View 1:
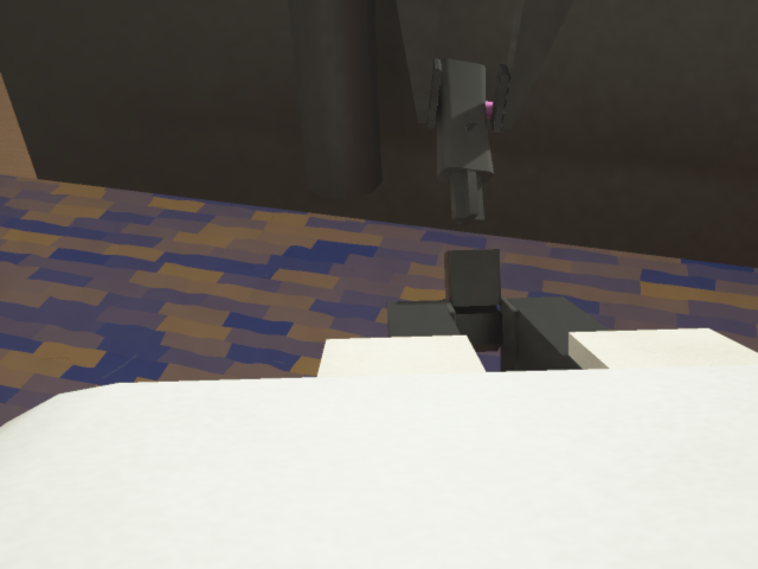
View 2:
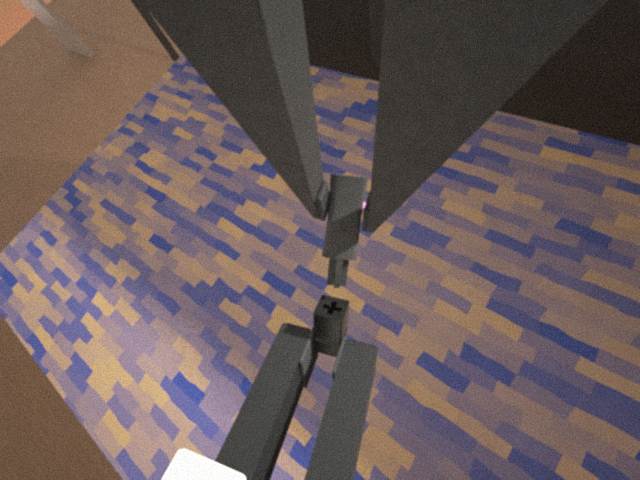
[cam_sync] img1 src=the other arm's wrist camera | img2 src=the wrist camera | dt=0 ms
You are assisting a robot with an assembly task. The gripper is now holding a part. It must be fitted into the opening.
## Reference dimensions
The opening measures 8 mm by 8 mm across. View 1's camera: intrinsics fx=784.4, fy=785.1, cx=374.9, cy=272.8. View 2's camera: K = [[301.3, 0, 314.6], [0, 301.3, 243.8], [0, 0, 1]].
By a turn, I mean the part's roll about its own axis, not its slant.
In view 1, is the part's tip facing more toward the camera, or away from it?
Toward
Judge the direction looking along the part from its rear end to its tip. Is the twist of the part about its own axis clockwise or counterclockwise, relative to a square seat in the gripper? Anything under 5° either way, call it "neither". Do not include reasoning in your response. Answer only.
Counterclockwise
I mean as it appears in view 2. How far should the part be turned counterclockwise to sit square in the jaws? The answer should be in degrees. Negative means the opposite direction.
-16
